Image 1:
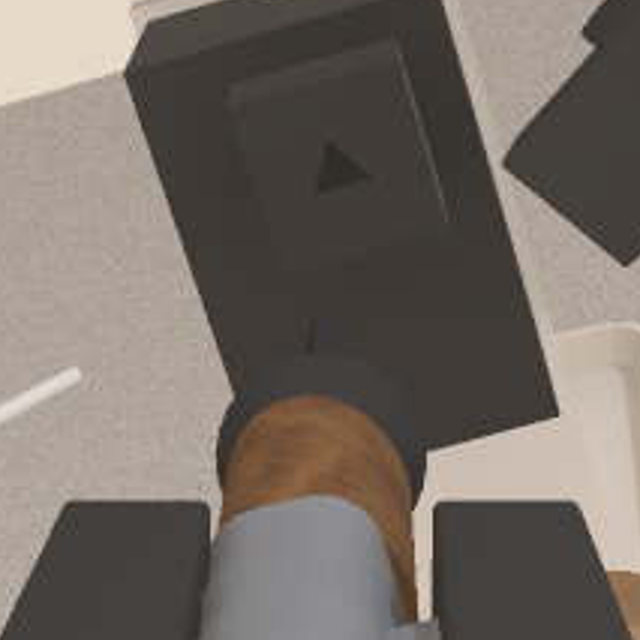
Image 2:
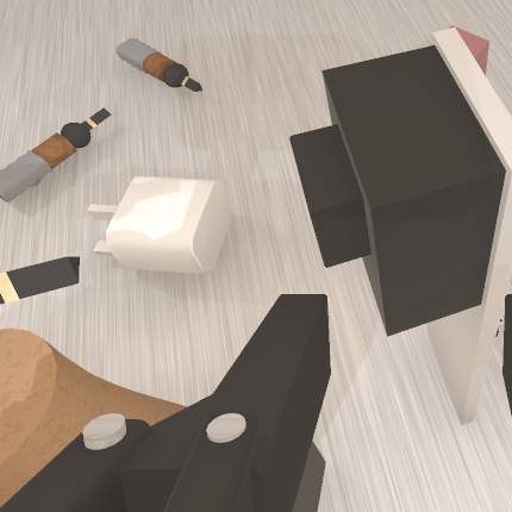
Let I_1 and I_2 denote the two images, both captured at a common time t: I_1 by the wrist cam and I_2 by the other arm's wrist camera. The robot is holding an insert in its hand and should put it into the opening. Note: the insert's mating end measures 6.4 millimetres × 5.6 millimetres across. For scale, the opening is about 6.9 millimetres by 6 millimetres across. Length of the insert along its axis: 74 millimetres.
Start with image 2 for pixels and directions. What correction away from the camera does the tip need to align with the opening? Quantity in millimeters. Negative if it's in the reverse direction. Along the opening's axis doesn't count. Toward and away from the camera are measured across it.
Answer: -1.2
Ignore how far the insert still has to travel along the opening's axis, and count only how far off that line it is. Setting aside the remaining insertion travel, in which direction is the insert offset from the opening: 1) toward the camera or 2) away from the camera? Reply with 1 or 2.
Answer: 2
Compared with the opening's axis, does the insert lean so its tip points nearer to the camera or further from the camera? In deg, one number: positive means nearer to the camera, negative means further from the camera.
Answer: -2
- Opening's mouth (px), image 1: (338, 171)
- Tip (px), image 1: (326, 345)
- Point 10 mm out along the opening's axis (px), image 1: (338, 199)
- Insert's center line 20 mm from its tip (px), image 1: (321, 442)
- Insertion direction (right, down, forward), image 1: [-0.01, -0.26, 0.96]
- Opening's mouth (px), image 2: (307, 203)
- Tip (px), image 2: (75, 265)
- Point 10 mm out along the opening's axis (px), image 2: (260, 216)
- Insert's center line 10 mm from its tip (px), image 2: (19, 279)
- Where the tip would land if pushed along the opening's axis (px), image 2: (306, 201)
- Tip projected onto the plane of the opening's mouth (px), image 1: (330, 178)
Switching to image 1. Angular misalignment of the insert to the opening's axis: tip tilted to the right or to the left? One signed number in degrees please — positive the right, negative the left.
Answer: 0
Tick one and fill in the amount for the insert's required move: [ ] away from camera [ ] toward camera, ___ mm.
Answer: Toward camera, 0.9 mm
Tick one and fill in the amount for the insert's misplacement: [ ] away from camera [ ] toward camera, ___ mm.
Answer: Away from camera, 0.9 mm
